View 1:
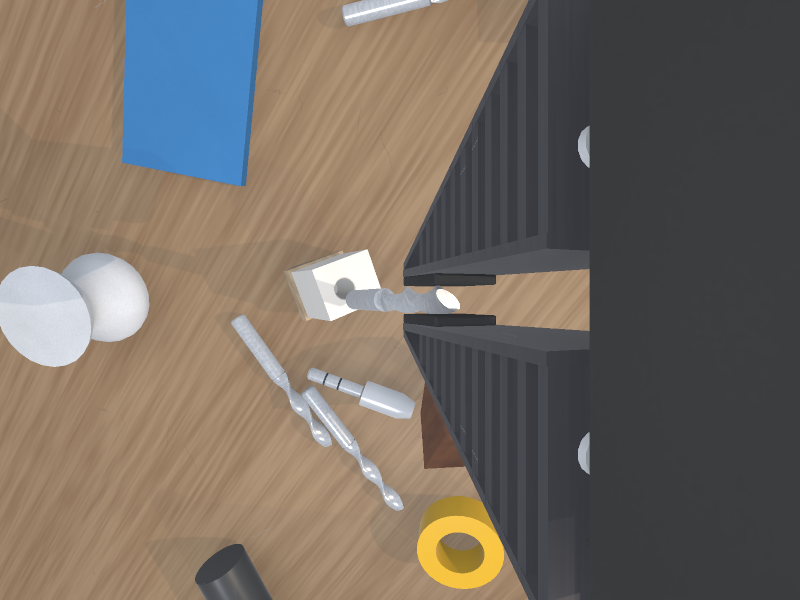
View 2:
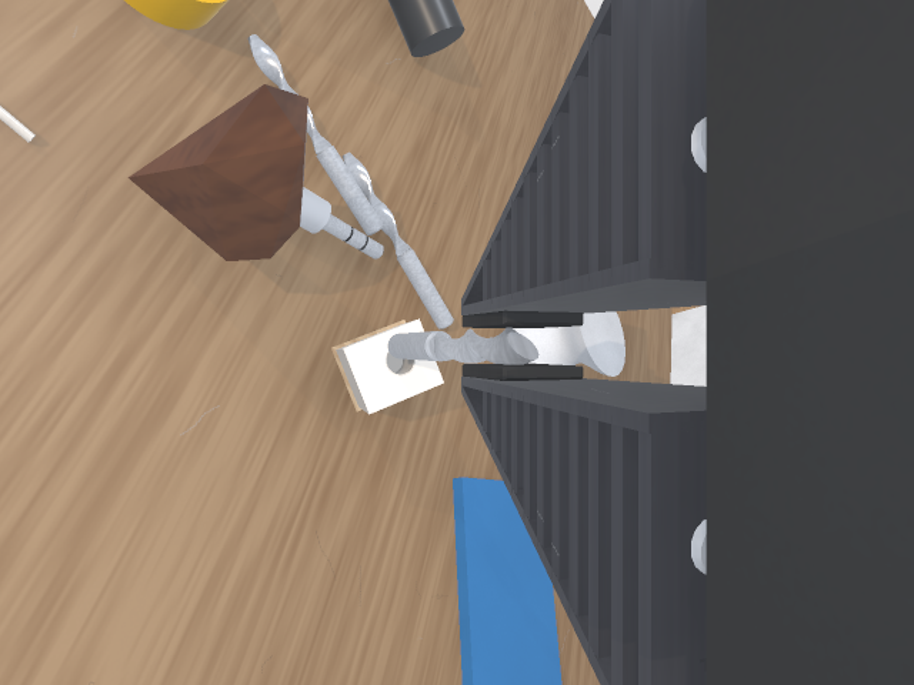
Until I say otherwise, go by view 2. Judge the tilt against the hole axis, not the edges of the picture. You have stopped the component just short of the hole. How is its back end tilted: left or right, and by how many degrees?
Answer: Right, 6.6°
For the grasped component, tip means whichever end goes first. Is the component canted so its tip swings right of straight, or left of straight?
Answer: Left
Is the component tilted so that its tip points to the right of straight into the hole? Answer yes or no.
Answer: no
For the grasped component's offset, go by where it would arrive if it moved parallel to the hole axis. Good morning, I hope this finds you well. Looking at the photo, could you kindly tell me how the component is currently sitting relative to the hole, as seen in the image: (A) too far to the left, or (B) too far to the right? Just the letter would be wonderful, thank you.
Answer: A
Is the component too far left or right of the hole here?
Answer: left
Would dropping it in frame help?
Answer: Yes
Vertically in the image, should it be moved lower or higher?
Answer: Lower
